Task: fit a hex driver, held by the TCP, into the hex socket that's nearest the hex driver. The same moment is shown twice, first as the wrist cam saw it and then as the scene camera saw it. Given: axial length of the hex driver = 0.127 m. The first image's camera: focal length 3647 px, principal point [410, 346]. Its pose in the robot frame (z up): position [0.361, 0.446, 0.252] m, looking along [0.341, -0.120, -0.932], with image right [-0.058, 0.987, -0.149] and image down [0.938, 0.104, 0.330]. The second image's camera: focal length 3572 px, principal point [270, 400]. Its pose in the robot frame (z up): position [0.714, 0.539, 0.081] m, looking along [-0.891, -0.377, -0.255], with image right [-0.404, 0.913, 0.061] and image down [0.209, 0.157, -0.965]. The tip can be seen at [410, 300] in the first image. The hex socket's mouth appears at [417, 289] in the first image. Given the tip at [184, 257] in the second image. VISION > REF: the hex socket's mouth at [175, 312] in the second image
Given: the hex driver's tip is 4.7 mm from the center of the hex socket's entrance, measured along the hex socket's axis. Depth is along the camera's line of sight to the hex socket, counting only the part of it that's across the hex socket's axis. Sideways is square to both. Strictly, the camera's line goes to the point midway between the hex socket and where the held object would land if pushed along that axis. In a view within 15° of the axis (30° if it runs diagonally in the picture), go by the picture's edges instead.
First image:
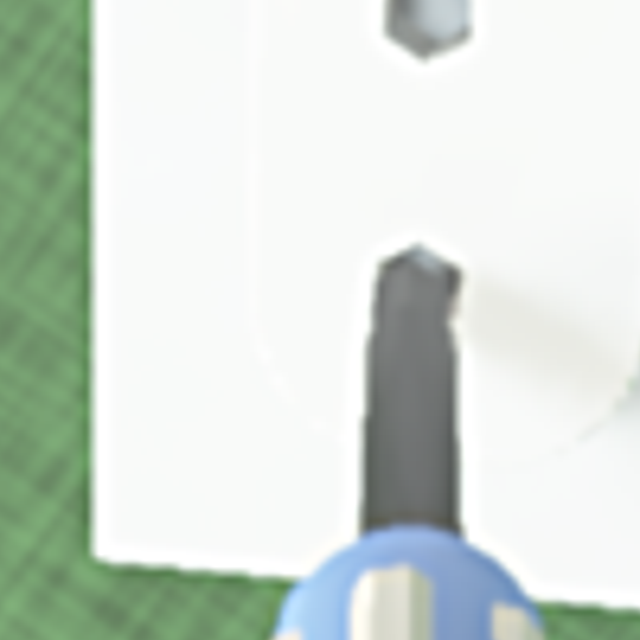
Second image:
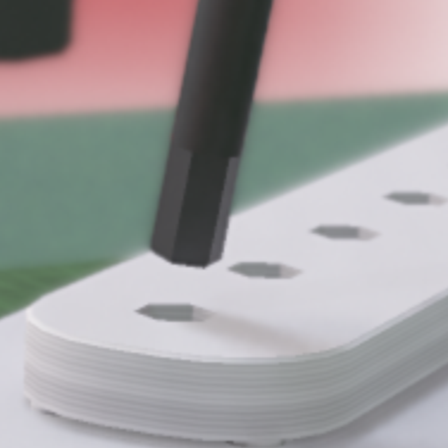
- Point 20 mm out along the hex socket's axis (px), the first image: [372, 385]
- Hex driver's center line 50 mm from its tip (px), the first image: [410, 593]
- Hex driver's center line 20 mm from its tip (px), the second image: [229, 31]
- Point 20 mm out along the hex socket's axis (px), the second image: [188, 80]
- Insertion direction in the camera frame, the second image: [-0.06, 0.97, 0.25]
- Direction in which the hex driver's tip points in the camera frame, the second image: [-0.20, 0.93, 0.31]
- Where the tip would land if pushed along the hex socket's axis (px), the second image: [181, 311]
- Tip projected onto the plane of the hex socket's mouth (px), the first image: [420, 279]
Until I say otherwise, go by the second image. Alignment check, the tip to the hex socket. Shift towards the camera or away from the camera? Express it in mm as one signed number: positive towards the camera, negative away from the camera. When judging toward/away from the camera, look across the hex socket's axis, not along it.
0.6
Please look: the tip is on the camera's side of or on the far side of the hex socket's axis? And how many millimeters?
Far side, 0.6 mm
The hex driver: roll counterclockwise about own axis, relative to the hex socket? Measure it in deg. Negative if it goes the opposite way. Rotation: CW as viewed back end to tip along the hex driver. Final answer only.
2
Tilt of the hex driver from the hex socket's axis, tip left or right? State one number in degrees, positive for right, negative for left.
-8
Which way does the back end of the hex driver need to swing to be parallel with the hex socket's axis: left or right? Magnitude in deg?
Left, 8°
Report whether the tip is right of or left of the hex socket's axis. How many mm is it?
Right, 0.5 mm
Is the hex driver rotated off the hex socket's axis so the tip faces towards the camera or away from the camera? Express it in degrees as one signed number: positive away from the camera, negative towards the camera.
4
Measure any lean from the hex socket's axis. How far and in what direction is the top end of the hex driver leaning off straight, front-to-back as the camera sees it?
4° toward the camera
